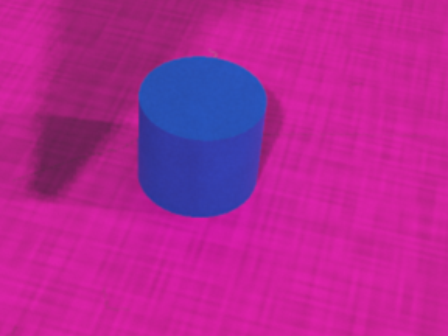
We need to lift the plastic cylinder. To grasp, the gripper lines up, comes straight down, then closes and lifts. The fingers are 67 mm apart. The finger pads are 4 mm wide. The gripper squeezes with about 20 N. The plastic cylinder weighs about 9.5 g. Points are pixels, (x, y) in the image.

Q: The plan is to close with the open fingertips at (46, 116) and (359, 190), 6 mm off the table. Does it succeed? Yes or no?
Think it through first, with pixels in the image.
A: Way in: clear.
The fingers overlap it by 15 mm from their tips.
Width at the pads: 24 mm
Once gripped, the pads press on it head-on.
Weight: about 9.5 g
Center of mass: (200, 135), 0 mm horizontally from the middle of where it's gripped
The pads can hold that.
Answer: Yes
